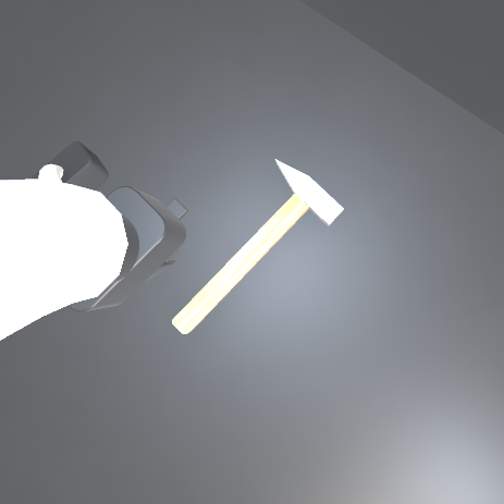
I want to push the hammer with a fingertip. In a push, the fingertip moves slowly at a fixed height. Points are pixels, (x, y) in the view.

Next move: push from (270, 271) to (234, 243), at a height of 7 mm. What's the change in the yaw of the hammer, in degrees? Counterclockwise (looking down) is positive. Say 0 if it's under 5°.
-26
